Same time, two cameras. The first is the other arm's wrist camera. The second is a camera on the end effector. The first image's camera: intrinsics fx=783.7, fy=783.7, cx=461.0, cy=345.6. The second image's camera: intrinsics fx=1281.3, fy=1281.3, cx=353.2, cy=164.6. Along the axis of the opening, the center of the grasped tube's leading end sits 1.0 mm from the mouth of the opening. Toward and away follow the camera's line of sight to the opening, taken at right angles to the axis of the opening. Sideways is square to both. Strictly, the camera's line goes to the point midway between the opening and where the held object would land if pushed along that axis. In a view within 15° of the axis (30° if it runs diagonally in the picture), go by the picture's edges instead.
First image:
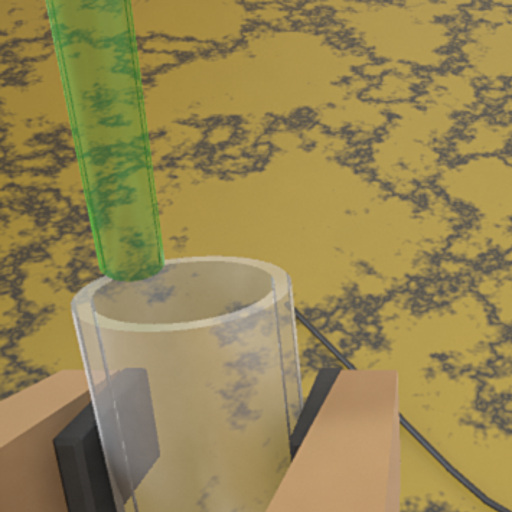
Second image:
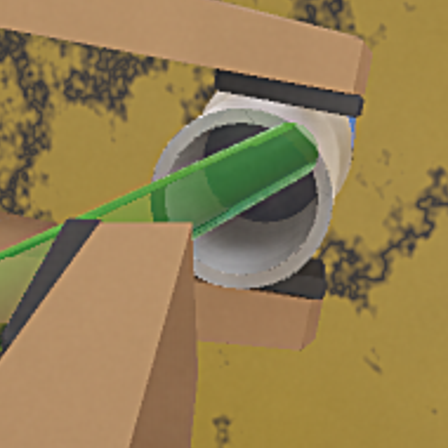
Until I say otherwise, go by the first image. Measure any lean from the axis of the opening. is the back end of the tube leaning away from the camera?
no

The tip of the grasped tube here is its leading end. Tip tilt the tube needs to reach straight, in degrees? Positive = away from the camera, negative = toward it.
-19.5°

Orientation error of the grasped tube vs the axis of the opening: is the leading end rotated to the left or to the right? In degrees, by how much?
Left, 1.4 degrees

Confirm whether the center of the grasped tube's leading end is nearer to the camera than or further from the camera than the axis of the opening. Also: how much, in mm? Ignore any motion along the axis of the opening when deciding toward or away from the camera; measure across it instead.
Further, 5.9 mm

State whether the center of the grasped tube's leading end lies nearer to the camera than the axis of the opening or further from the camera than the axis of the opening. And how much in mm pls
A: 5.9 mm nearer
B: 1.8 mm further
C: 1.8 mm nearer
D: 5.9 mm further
D

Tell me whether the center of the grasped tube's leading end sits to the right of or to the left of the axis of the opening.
Left

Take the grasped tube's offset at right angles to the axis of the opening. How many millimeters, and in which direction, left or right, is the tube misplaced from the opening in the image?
3.9 mm, left
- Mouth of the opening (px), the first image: (185, 289)
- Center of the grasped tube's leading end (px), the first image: (132, 262)
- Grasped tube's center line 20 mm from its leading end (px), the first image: (95, 41)
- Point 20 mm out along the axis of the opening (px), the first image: (145, 37)
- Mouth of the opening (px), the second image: (241, 199)
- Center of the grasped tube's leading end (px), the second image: (292, 150)
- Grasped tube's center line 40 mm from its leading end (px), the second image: (68, 265)
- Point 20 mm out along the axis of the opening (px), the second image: (218, 236)
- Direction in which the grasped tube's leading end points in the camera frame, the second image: [0.33, -0.20, 0.92]
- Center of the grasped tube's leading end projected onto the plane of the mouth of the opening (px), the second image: (292, 148)
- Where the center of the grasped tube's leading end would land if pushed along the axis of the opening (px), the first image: (134, 273)
